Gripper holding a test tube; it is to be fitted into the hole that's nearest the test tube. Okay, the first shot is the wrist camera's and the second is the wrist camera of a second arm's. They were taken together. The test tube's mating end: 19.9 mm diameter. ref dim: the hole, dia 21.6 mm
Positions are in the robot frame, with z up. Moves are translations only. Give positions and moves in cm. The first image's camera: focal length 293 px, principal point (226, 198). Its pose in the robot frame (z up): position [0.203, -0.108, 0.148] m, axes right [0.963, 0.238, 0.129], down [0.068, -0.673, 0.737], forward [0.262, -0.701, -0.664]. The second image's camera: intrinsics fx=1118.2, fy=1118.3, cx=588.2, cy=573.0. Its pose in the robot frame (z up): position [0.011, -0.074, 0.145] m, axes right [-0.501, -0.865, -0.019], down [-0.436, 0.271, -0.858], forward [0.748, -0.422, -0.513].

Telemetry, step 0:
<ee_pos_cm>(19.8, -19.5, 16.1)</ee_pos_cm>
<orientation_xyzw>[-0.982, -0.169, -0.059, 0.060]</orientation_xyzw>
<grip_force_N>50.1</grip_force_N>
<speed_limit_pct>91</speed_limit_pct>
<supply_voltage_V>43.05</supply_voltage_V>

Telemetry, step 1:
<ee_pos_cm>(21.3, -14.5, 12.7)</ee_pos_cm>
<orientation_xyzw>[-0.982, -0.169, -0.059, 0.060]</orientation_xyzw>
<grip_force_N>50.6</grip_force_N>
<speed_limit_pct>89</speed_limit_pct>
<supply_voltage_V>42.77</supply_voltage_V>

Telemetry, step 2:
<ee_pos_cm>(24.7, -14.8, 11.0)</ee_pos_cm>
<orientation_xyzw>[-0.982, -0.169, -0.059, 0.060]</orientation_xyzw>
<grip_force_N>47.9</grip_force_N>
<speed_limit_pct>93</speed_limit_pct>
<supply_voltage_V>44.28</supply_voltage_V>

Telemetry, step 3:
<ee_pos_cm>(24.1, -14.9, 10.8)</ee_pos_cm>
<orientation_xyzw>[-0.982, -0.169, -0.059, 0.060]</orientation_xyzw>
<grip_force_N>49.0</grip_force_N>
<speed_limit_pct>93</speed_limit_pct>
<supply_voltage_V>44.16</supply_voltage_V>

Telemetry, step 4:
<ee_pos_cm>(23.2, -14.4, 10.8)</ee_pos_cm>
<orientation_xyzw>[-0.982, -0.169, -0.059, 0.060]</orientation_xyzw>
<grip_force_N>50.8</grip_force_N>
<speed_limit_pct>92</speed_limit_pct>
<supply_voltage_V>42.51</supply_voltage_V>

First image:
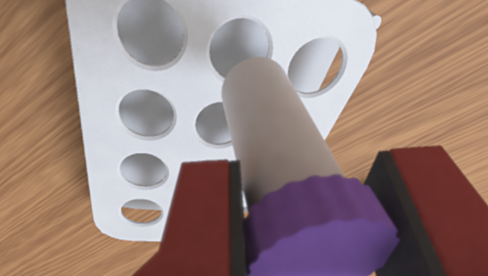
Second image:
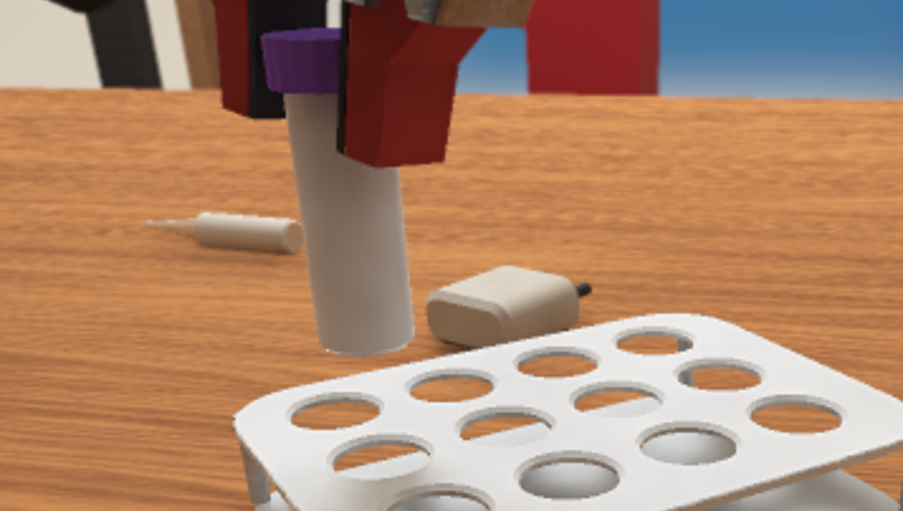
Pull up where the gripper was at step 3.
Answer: (24.1, -14.9, 10.8)
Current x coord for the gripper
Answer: 23.2
